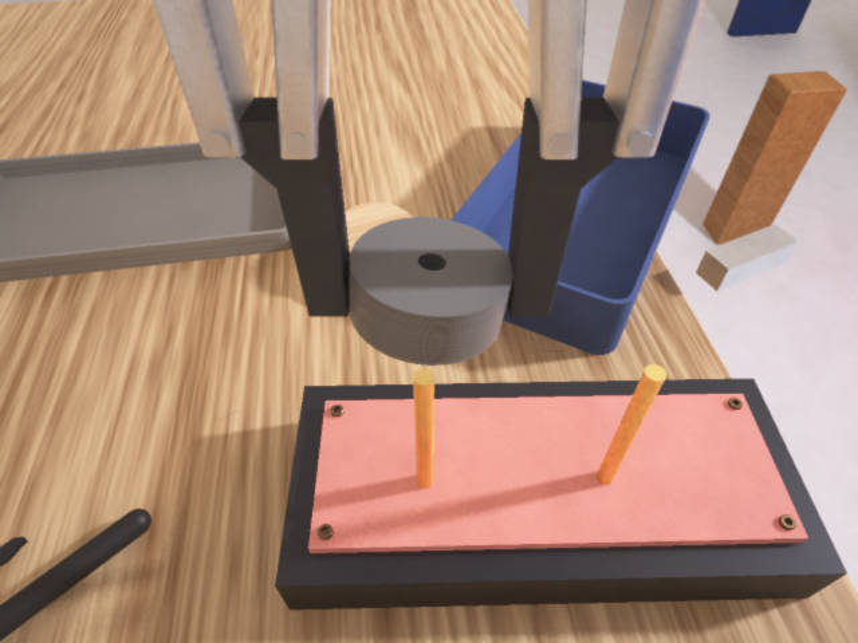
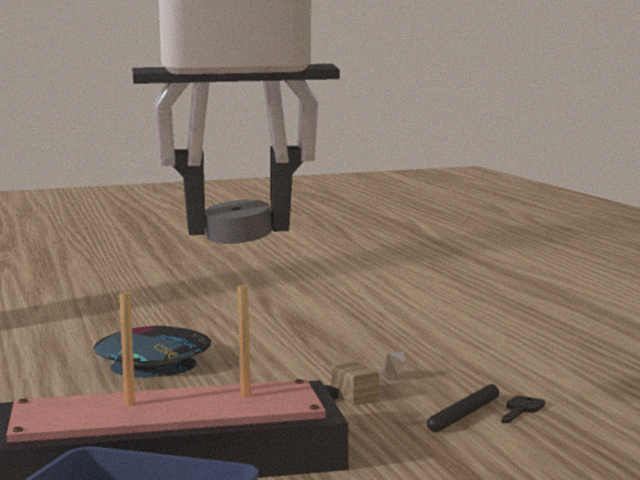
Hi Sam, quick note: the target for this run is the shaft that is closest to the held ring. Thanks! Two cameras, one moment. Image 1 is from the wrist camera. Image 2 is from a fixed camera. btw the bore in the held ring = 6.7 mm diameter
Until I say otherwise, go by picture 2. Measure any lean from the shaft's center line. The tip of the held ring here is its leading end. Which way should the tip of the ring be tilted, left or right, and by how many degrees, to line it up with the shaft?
Left, 5 degrees

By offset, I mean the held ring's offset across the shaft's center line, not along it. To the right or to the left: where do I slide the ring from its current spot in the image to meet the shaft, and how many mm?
To the right, 1 mm

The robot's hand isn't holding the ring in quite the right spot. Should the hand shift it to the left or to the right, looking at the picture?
It should shift it to the right.

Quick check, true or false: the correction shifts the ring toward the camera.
True

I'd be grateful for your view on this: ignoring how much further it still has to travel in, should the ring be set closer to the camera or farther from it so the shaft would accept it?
closer

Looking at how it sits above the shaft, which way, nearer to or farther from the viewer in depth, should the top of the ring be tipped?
Away from the viewer

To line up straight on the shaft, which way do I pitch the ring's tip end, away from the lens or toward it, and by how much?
Toward the lens, 7°
